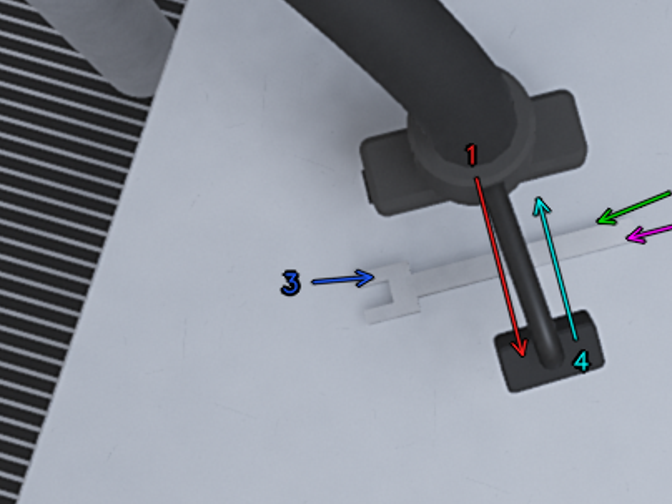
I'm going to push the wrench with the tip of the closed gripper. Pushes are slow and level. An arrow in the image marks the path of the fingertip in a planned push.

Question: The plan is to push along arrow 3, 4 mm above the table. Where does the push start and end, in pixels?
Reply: From [313, 282] to [371, 277]

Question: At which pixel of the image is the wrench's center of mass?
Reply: [486, 267]

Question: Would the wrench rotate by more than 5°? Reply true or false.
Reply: false
